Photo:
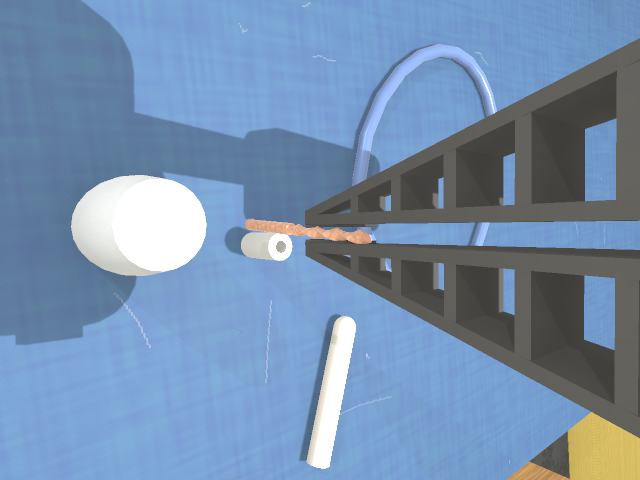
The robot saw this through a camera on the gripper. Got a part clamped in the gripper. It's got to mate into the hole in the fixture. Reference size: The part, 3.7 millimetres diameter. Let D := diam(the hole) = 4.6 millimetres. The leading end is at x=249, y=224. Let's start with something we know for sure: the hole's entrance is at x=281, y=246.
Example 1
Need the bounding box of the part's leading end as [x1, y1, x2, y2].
[244, 219, 253, 229]

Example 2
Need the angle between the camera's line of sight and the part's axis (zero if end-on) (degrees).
27

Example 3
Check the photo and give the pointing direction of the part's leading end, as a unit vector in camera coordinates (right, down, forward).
[-0.59, -0.07, 0.81]

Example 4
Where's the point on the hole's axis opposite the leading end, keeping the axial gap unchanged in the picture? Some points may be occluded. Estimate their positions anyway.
x=284, y=247

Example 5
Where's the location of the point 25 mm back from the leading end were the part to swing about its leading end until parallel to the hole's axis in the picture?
x=287, y=223

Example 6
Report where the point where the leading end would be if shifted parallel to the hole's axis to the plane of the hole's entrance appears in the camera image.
x=246, y=224

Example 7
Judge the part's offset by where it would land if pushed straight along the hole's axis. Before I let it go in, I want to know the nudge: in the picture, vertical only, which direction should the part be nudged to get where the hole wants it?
Down

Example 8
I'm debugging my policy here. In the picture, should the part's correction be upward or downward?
Downward

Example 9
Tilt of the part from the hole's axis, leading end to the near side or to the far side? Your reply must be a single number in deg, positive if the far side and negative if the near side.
0

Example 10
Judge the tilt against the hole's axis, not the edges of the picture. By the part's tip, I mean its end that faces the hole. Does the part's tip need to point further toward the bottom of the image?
Yes

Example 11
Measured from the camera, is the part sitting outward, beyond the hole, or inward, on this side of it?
Inward
